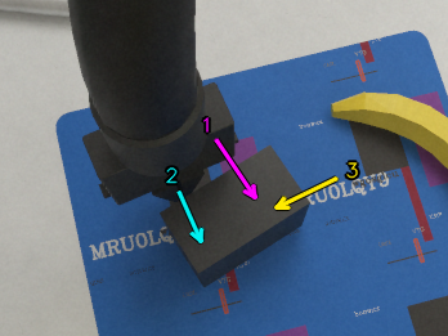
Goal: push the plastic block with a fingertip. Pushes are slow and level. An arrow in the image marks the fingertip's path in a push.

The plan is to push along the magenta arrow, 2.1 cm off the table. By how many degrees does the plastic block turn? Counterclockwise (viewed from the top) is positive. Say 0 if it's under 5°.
-23
